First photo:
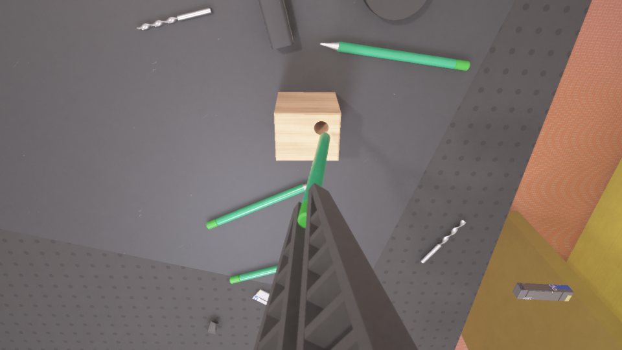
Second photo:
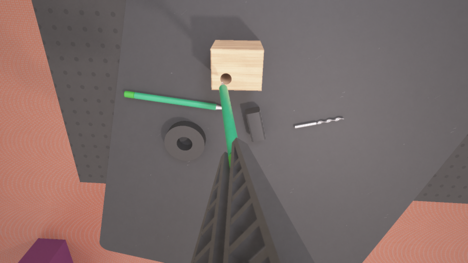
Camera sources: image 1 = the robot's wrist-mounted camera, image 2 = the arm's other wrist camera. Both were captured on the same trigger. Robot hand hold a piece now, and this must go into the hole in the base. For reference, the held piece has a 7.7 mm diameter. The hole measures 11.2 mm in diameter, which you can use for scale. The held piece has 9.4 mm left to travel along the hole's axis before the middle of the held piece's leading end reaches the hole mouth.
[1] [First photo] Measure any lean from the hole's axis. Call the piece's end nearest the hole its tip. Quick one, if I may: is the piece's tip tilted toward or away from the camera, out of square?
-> Away

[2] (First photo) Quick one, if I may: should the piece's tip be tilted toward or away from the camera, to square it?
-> Toward

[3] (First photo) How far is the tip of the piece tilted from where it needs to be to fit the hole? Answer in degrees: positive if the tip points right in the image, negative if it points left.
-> +6.3°

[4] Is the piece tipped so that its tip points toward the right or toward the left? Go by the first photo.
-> Its tip points toward the right.
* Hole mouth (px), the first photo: (321, 128)
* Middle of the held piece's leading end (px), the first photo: (326, 131)
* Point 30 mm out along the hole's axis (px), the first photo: (323, 144)
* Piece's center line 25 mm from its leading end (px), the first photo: (323, 142)
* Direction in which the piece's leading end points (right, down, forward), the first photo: [0.10, -0.40, 0.91]
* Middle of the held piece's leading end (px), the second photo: (222, 82)
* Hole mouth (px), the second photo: (225, 78)
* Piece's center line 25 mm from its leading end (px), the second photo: (224, 93)
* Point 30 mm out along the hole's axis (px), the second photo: (224, 88)
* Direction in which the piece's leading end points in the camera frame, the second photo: [-0.10, -0.54, 0.84]
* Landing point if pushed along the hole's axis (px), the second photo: (222, 79)
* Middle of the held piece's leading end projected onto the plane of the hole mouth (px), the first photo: (325, 127)

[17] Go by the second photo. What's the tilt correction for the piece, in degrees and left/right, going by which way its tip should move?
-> 8.1° right

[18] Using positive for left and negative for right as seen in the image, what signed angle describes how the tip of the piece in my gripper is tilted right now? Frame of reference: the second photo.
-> 8.1°
